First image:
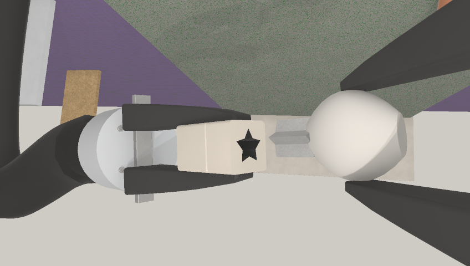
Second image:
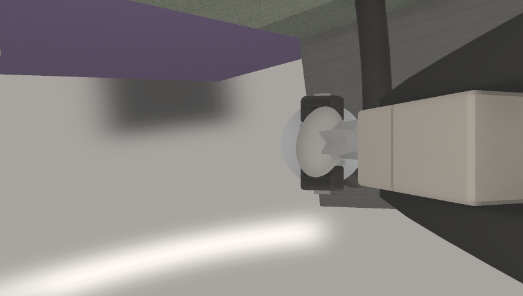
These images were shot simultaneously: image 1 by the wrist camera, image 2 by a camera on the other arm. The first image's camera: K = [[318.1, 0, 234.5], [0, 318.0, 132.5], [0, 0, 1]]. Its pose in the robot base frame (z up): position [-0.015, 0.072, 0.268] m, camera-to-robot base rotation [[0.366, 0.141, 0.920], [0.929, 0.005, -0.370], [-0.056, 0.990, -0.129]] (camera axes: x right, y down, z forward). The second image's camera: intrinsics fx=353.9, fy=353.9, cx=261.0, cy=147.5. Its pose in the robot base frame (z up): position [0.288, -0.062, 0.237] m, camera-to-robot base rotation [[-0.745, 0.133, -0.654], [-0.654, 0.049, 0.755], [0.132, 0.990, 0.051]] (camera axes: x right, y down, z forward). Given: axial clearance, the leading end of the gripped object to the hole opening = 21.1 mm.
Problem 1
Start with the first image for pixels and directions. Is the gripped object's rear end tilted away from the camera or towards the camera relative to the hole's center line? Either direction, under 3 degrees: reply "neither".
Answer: neither
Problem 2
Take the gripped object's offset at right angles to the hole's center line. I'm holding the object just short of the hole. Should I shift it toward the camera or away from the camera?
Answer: I should shift it toward the camera.
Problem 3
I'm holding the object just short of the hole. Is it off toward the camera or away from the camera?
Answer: It's off away from the camera.
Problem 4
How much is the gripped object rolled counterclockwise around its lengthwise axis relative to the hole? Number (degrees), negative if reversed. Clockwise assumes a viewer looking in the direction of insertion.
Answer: 12
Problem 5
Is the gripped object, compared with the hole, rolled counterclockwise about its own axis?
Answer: yes
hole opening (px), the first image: [249, 146]
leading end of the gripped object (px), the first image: [280, 138]
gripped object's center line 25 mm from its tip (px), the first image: [322, 137]
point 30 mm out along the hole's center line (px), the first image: [292, 145]
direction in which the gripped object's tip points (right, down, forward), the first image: [-0.69, 0.04, 0.72]
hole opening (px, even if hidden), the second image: [389, 147]
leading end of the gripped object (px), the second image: [357, 140]
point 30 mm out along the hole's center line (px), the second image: [350, 147]
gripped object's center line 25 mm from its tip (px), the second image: [331, 141]
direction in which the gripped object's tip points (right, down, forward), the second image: [0.28, 0.00, -0.96]
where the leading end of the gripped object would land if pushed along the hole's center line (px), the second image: [385, 139]
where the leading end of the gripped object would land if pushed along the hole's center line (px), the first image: [250, 140]
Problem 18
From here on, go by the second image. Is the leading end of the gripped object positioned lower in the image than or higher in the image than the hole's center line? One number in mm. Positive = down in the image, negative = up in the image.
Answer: -3.6
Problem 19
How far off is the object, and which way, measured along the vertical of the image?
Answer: 3.6 mm toward the top
